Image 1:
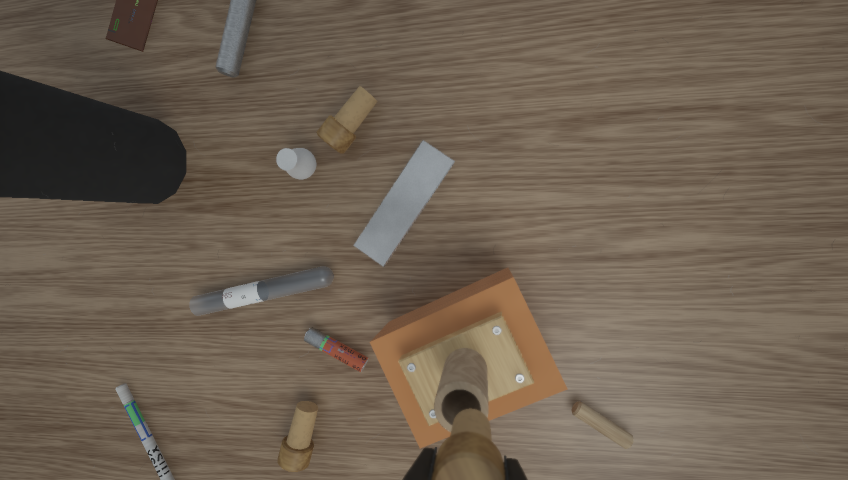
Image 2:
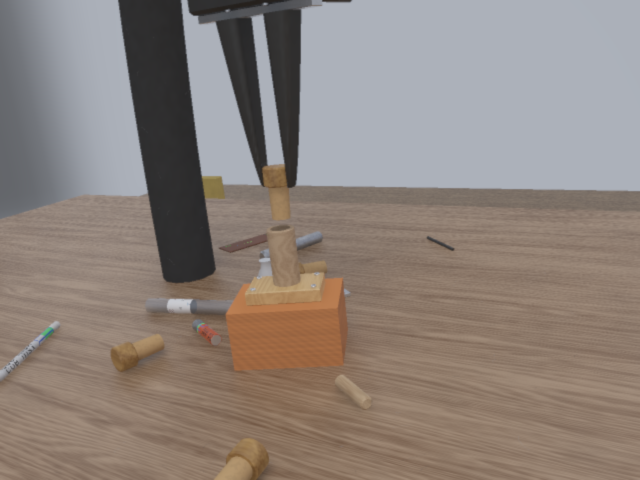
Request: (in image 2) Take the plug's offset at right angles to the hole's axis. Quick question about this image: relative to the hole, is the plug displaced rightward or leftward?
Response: It's displaced rightward.
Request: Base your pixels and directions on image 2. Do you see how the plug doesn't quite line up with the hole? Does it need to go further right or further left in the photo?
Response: It needs to go further left.
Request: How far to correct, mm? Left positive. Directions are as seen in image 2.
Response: 2.0 mm
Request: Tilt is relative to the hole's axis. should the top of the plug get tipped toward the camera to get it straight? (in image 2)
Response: yes
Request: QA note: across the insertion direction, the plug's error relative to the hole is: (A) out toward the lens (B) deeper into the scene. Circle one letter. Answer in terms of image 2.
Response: A
